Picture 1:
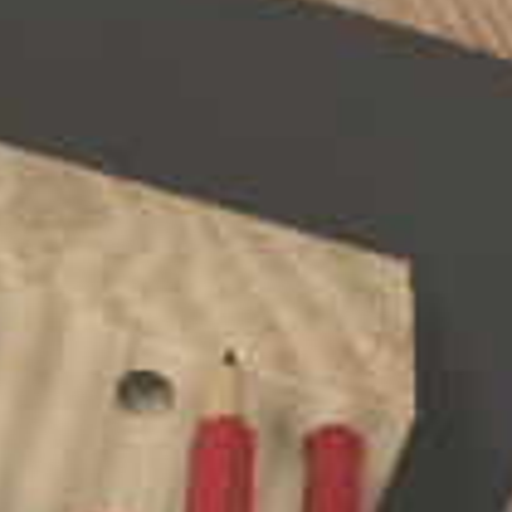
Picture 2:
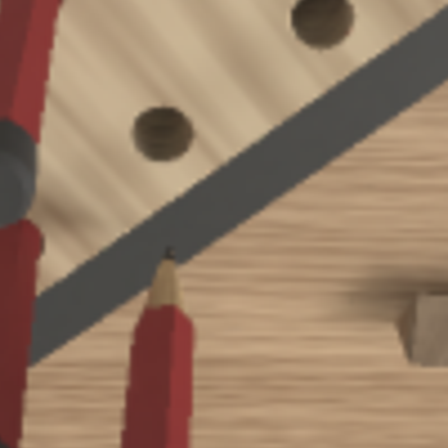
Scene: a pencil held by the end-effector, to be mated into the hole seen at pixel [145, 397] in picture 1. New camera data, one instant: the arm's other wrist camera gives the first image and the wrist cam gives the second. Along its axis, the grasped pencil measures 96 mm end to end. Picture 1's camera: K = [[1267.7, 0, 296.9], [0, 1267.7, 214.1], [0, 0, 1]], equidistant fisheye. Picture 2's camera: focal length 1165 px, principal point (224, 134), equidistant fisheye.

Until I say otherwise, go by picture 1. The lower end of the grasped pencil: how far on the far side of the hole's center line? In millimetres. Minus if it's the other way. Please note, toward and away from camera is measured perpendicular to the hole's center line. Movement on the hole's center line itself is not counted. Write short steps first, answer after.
Picture 1: leading end at (230, 353), hole at (145, 397)
Picture 2: leading end at (169, 248), hole at (161, 135)
Let g be the gap along the axis, d the offset away from picture 1's camera, and s the offset to the right in picture 1
s ≈ 11.4 mm
In picture 1 it looks -10.6 mm out along the axis: 0.56 g + 0.83 d - 0.04 s = -10.6
In picture 2 it looks 19.3 mm out along the axis: 0.44 g - 0.72 d + 0.53 s = 19.3
Solving: g = 4.8 mm, d = -15.5 mm
Answer: -15.5

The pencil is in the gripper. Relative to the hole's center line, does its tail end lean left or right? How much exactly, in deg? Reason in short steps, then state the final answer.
Leading end at (230, 353)
30 mm back along its center line: (220, 473)
If it were straight, that would be at (206, 463)
The difference has a component of 15.9 px right
At about 7.32 px/mm, that's 15.9 / 7.32 = 2.2 mm
Its tail end leans asin(2.2 / 30) = 4° that way, so its leading end points left
Answer: Right, 4°

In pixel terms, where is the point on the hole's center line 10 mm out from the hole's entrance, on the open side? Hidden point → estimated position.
(135, 430)

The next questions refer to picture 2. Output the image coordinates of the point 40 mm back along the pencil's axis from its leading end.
(158, 402)

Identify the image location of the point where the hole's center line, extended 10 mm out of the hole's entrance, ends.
(163, 163)

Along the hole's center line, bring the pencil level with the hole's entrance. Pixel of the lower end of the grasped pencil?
(168, 234)

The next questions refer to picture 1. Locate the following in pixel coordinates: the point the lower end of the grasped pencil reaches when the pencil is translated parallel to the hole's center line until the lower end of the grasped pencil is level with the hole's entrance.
(233, 337)
